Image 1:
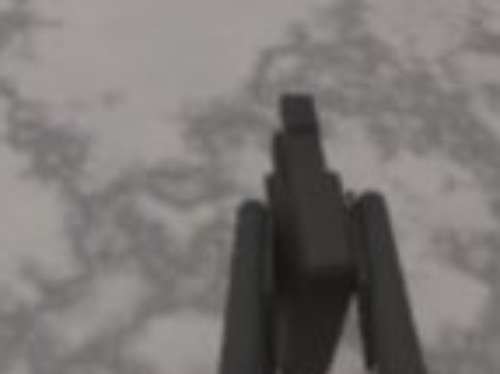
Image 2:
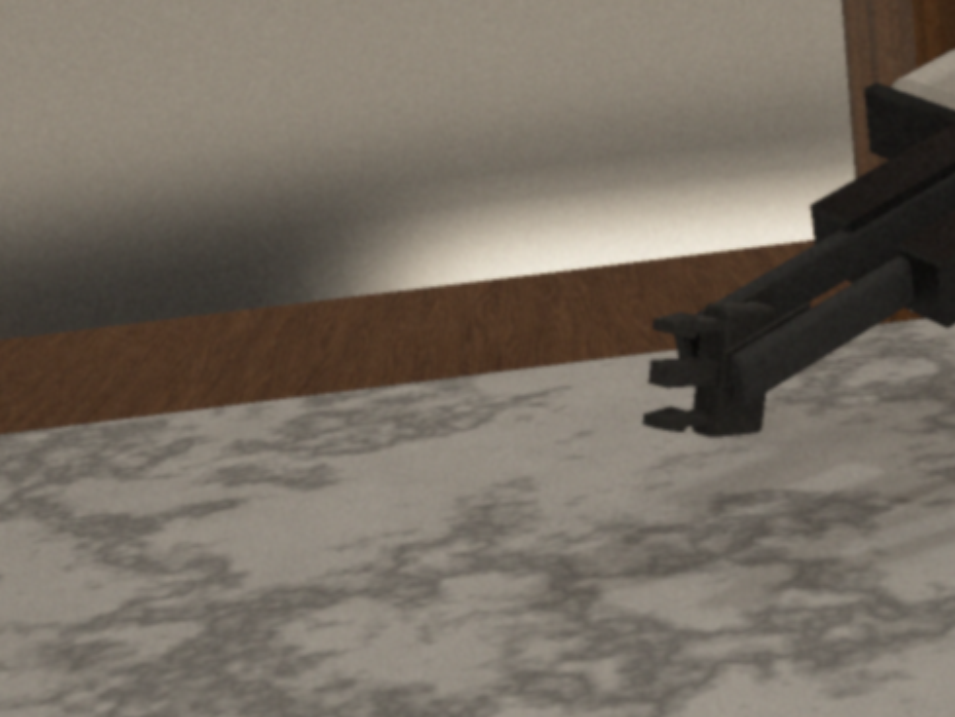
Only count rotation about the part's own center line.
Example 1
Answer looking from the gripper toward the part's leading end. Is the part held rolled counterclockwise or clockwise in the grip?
clockwise

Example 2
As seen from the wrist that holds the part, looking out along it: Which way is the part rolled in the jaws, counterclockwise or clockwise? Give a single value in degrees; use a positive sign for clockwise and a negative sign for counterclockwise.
10.9

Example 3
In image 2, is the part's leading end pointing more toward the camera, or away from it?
toward

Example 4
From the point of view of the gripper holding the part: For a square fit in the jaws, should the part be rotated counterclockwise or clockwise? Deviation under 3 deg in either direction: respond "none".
counterclockwise
